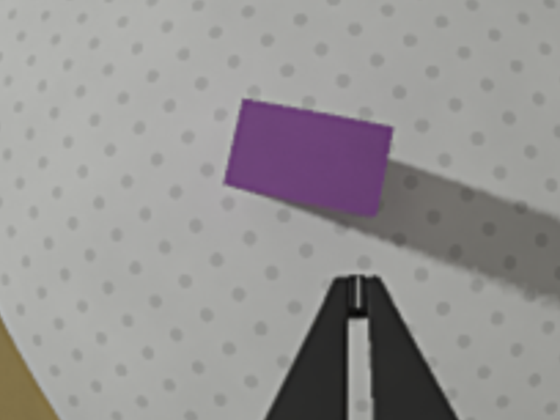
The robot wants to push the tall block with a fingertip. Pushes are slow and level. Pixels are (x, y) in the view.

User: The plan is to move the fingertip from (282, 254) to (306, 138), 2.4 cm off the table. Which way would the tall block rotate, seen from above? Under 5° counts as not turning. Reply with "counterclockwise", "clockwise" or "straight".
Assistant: clockwise
